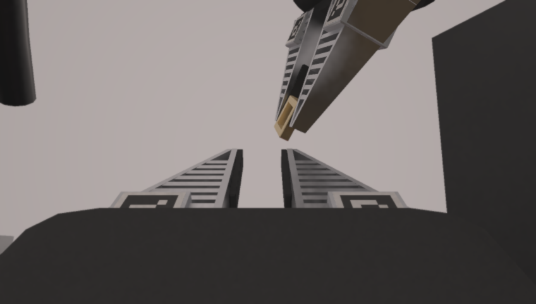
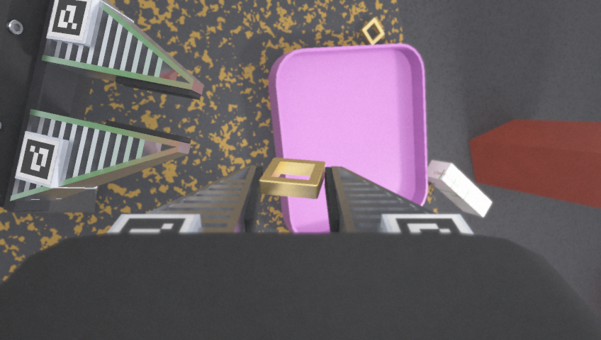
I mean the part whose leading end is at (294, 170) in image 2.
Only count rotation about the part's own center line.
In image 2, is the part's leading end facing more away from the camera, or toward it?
toward
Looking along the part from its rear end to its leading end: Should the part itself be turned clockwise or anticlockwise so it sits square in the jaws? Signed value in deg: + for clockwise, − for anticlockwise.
11
